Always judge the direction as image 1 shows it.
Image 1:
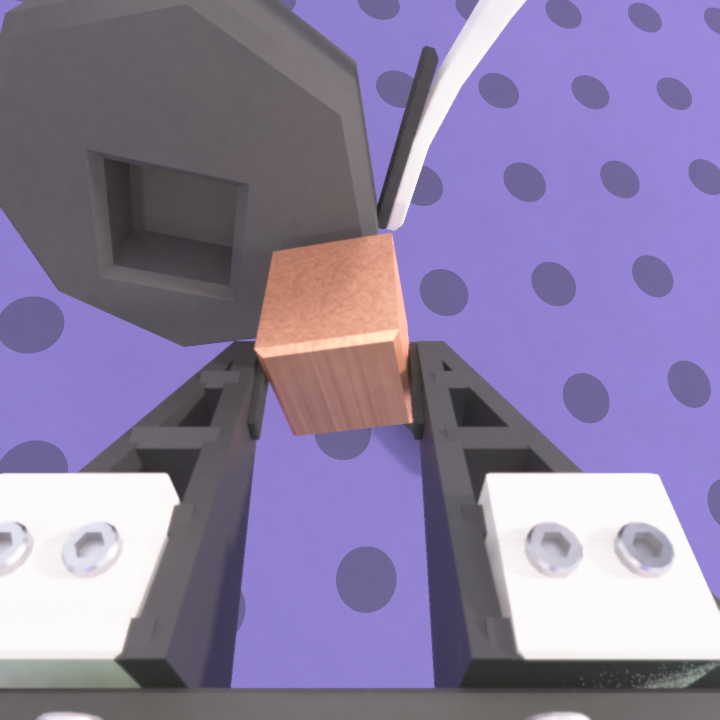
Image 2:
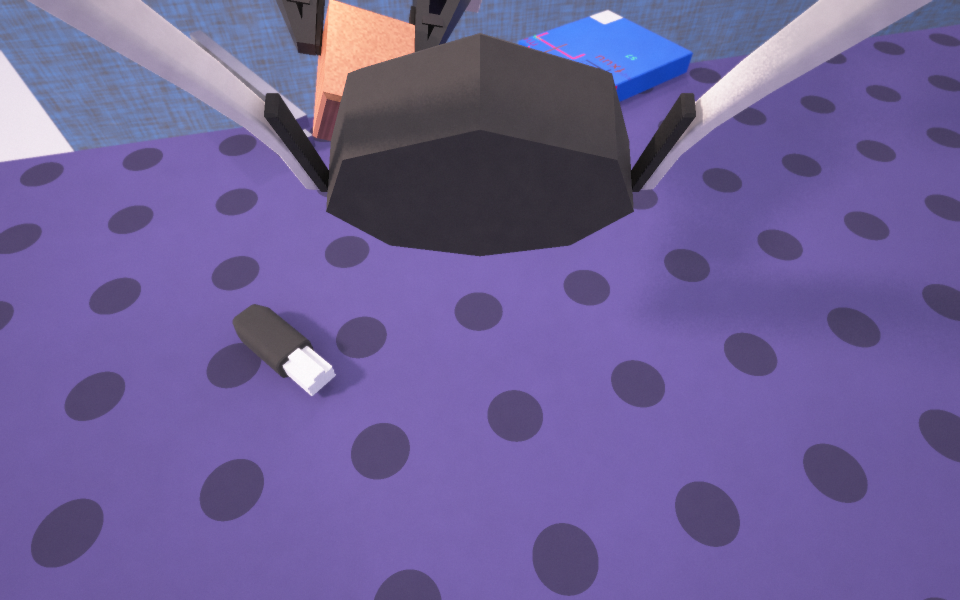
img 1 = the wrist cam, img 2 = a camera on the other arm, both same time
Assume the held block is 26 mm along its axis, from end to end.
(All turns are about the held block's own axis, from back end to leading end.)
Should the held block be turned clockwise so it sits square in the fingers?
Yes
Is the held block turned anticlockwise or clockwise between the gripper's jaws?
Anticlockwise
